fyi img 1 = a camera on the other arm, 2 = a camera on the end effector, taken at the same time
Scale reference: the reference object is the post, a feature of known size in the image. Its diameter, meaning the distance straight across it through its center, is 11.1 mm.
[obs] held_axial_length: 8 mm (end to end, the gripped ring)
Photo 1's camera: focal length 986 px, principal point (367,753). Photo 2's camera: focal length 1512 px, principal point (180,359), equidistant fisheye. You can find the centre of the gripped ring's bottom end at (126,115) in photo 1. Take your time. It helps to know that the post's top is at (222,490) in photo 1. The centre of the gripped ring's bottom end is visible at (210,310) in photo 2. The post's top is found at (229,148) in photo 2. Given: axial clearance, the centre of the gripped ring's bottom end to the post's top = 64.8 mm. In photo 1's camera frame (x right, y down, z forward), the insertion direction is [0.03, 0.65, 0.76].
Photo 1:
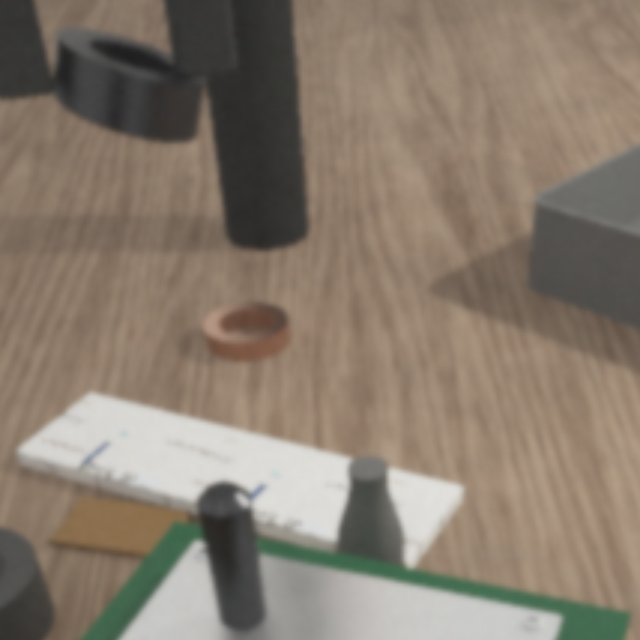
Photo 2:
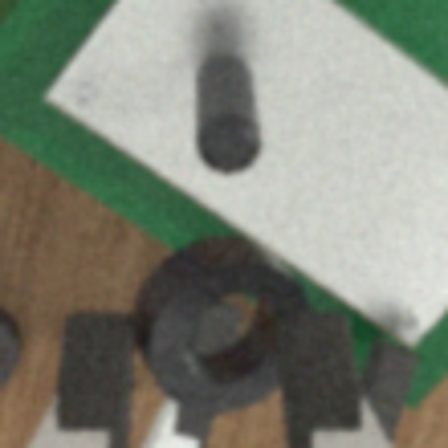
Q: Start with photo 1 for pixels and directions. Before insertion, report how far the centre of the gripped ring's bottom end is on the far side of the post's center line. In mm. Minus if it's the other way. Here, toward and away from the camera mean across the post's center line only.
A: 4.6
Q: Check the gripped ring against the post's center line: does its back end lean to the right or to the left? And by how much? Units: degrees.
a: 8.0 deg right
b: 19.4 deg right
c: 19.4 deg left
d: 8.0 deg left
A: b
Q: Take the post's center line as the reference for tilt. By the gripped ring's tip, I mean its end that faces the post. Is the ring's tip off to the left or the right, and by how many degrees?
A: The left, 19.4°
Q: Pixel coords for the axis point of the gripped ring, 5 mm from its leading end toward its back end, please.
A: (130,77)
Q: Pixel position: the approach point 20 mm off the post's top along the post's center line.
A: (206,397)
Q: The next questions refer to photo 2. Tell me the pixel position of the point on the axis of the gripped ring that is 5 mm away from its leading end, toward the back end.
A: (224,329)
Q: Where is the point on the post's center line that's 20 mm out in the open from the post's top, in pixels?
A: (233,199)
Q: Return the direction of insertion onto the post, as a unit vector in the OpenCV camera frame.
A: [0.00, -0.51, 0.86]
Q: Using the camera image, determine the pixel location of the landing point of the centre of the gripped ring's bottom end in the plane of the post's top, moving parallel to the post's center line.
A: (203,121)
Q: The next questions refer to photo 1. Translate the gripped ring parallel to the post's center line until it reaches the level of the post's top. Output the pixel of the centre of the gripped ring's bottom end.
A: (196,481)
